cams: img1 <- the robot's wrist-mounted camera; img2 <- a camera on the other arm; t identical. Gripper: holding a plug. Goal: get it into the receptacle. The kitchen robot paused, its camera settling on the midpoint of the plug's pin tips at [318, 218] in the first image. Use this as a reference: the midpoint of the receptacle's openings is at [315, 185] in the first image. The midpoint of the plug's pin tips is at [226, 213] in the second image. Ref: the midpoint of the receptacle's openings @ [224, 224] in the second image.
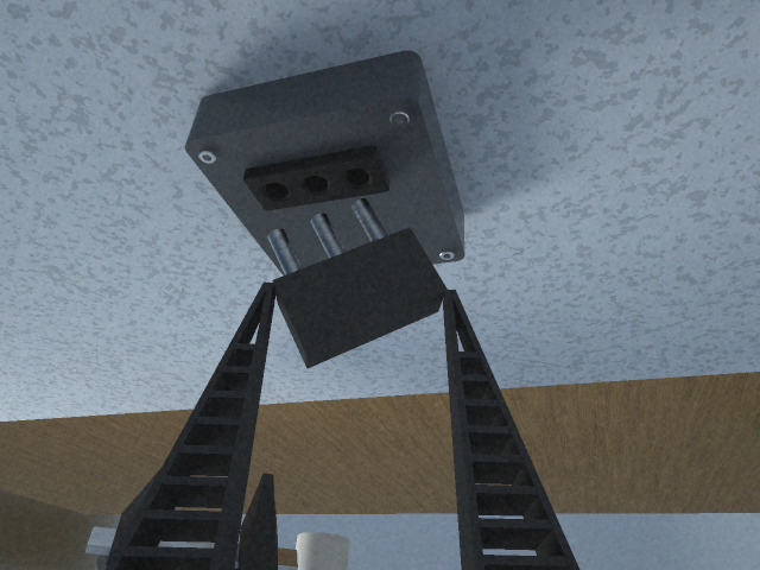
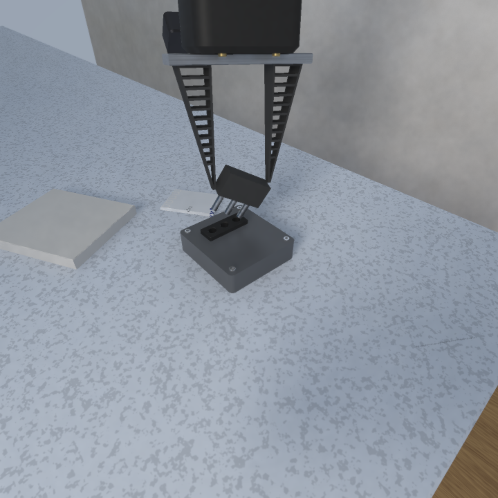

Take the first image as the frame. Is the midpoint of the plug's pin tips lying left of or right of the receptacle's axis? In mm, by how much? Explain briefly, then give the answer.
Leading end at [318, 218], receptacle at [315, 185]
Gap along the axis ≈ 10.9 mm
Pushed straight in, it lands at [323, 188]
Its miss has a component of 7.9 px right
Scale that way ≈ 3.67 px/mm
Offset = 7.9 / 3.67 = 2.2 mm
Answer: 2.2 mm right
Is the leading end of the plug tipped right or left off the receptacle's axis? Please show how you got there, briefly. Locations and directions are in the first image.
Leading end at [318, 218]
30 mm back along its center line: [367, 312]
If it were straight, that would be at [303, 317]
The difference has a component of 63.1 px right
At about 4.15 px/mm, that's 63.1 / 4.15 = 15.2 mm
Its rear end leans asin(15.2 / 30) = 30° that way, so its leading end points left
Answer: Left
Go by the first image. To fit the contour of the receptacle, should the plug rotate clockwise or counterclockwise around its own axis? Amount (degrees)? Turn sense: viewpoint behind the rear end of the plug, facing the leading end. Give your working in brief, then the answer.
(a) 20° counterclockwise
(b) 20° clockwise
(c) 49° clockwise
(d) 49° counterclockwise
Across its leading end, its midline runs from [268, 237] to [366, 201]
Matched to the receptacle, that would run from [273, 245] to [364, 191]
So it's rolled about 20° clockwise
Answer: a
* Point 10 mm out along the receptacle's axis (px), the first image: [311, 214]
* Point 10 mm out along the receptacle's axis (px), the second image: [224, 214]
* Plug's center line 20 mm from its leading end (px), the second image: [239, 192]
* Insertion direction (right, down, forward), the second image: [-0.01, 0.78, 0.63]
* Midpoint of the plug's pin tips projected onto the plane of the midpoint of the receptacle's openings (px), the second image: [227, 224]
